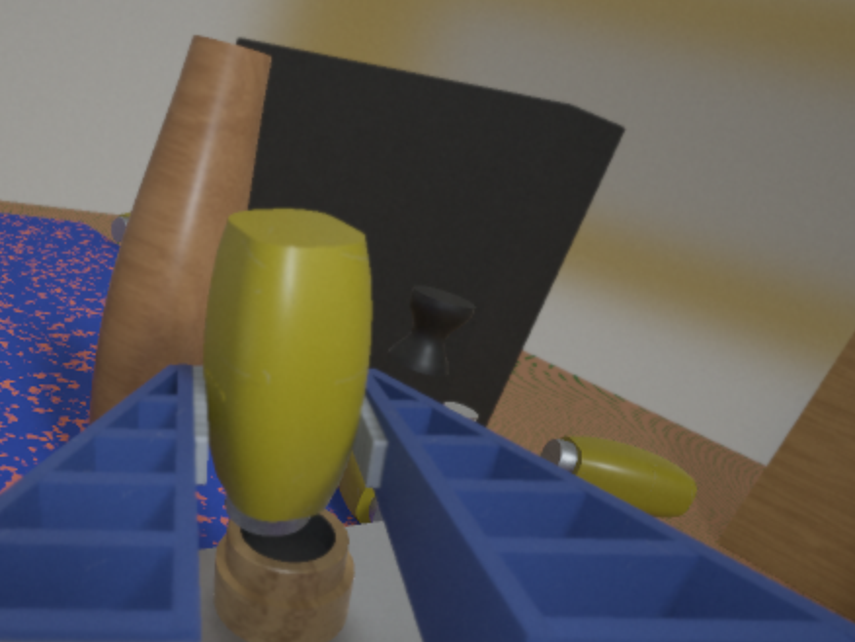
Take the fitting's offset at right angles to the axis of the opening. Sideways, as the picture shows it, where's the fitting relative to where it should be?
Too far left
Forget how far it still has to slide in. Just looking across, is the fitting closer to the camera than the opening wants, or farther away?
closer
